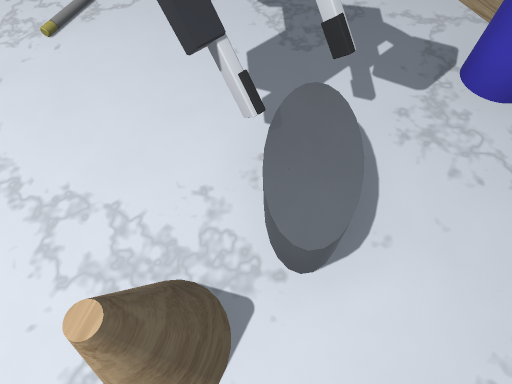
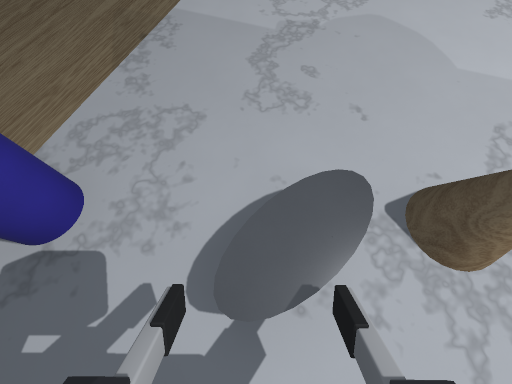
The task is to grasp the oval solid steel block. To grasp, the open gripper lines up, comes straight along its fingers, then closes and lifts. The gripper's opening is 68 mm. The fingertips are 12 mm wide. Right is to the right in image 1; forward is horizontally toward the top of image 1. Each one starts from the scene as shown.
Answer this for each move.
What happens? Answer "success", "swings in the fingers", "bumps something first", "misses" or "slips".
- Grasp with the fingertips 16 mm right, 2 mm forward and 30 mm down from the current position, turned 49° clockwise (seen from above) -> slips
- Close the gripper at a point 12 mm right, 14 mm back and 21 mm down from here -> bumps something first
